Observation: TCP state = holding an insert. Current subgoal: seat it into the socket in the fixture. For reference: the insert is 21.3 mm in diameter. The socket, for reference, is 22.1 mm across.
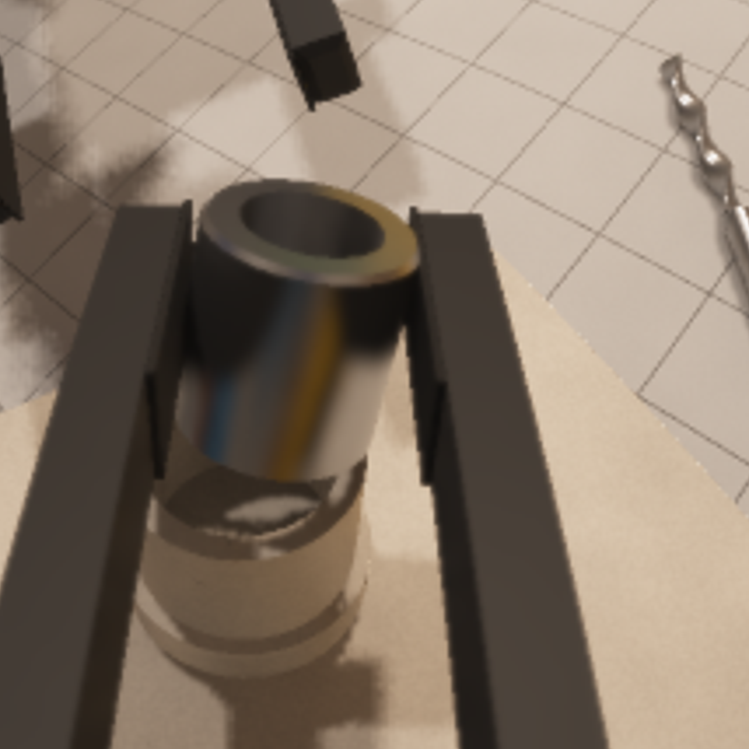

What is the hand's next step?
Swing the insert's back end 10° to the left and 16° toward the viewer, pivoting on its leading end. Move the insert 3.6 mm to the left. Then guide it straight in.
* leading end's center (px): (274, 415)
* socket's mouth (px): (240, 450)
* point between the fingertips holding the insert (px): (299, 251)
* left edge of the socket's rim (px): (140, 451)
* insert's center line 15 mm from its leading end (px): (298, 291)
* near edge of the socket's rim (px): (241, 537)
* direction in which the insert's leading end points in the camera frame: [-0.17, 0.84, 0.52]
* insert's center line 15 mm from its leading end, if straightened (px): (274, 318)
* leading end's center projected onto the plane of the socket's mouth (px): (273, 447)
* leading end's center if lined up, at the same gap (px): (239, 418)
